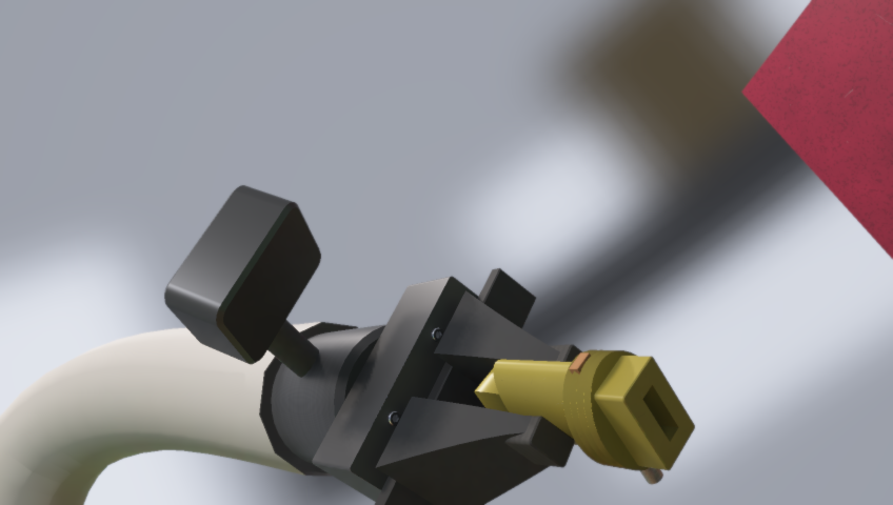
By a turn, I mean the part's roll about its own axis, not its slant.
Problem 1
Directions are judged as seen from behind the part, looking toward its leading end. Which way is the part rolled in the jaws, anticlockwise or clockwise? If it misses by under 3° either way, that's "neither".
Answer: anticlockwise

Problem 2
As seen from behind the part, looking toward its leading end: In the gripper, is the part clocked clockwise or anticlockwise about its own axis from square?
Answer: anticlockwise
